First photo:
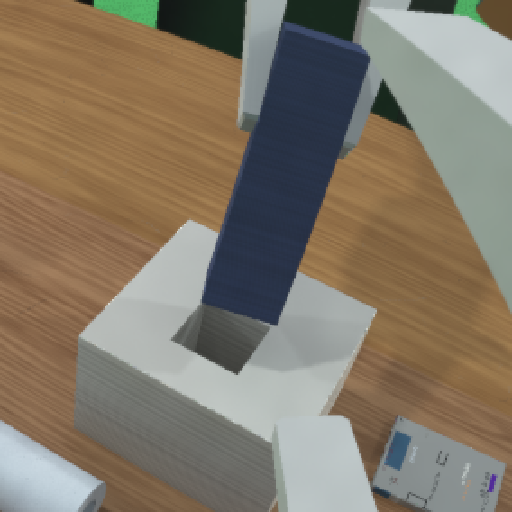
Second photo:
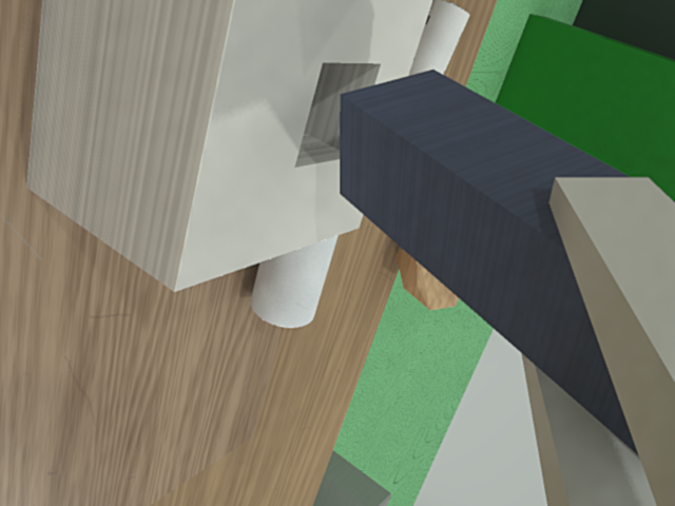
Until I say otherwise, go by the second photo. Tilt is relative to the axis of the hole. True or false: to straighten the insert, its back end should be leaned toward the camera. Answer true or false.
false
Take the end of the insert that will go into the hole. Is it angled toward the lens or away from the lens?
Away from the lens
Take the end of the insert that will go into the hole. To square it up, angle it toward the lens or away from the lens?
Toward the lens
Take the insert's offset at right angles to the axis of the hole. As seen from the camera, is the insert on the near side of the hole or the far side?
near
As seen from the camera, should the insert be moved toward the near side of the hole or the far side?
far
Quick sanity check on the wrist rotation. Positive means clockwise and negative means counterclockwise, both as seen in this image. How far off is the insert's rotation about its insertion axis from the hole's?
-20°
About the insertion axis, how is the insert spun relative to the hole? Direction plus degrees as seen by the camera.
CCW 20°
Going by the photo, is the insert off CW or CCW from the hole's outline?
It's off 20° CCW.
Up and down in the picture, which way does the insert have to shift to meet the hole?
Down
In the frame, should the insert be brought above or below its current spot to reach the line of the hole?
Below
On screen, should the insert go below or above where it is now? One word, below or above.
below
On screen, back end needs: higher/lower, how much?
Higher, 7°
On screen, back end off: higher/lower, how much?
Lower, 7°
